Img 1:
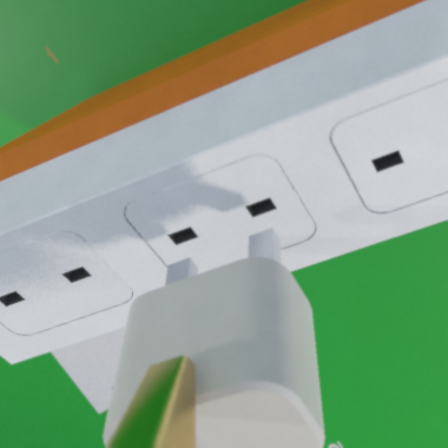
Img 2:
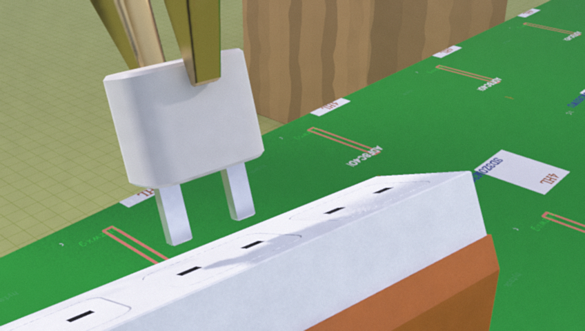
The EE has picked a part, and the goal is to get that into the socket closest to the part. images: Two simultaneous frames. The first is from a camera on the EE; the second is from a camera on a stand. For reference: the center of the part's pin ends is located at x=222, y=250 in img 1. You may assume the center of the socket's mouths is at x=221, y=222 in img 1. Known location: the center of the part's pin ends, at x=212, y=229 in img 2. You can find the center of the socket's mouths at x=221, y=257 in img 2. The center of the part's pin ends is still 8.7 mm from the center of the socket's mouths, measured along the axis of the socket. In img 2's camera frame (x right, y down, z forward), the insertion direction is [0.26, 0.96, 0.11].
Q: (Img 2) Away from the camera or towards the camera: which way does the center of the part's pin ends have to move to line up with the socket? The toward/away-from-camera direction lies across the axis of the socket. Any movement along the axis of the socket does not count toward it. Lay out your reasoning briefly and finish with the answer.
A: Img 2: tip at x=212, y=229, socket at x=221, y=257
Img 1: tip at x=222, y=250, socket at x=221, y=222
Let g be the gap along the axis, d the offset away from img 2's camera, and s the offset to the right in img 2
s ≈ -0.2 mm
In img 2 it looks 8.7 mm out along the axis: 0.98 g + 0.21 d = 8.7
In img 1 it looks 6.9 mm out along the axis: 0.72 g + 0.69 d + 0.01 s = 6.9
Solving: g = 8.7 mm, d = 1.0 mm
Answer: Towards
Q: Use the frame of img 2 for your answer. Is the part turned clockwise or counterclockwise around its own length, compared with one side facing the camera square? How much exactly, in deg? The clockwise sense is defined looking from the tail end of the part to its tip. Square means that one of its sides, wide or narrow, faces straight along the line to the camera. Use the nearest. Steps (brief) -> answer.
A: Across its tip, its midline runs from x=170, y=245 to x=252, y=214
Square to the camera, that would run from x=165, y=240 to x=259, y=217
So it's rolled about 26° counterclockwise
Answer: Counterclockwise, 26°
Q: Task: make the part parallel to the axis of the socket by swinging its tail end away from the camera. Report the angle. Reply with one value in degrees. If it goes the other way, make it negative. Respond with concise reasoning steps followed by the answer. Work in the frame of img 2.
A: If it were straight, the part would be seen about 80° from end-on
It's seen about 74° from end-on
Its tail end leans 80 - 74 = 6° towards the camera, so its tip points away from the camera
Answer: +6
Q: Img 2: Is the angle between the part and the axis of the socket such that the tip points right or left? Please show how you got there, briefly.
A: Tip at x=212, y=229
30 mm back along its center line: x=189, y=130
If it were straight, that would be at x=184, y=131
The difference has a component of 5.3 px right
At about 3.5 px/mm, that's 5.3 / 3.5 = 1.5 mm
Its tail end leans asin(1.5 / 30) = 3° that way, so its tip points left
Answer: Left
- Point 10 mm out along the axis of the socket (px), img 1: x=222, y=252
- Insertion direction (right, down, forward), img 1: [-0.02, -0.61, 0.79]
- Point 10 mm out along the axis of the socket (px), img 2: x=212, y=225
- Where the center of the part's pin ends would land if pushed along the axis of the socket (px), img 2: x=220, y=257
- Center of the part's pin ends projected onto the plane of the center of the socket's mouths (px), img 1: x=222, y=224
